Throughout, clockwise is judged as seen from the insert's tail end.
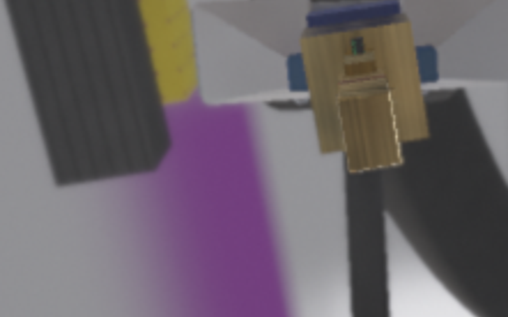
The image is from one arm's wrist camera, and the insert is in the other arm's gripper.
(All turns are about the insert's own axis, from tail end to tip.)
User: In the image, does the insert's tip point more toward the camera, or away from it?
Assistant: Toward

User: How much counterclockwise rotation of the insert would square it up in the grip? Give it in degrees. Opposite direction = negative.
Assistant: +6

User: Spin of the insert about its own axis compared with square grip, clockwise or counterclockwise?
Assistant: Clockwise
